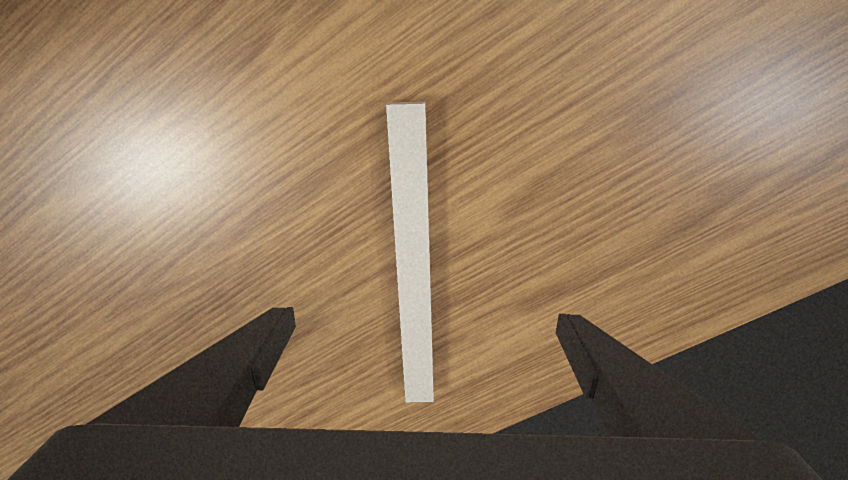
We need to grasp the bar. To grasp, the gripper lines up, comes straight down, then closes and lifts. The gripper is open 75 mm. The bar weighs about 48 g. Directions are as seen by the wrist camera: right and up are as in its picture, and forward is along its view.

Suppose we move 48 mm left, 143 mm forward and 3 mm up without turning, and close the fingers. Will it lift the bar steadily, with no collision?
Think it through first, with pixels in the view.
Open fingertips: (291, 270) and (408, 272)
Their height above the table: 4 mm
Way in: a finger hits the bar at (409, 274).
Answer: No
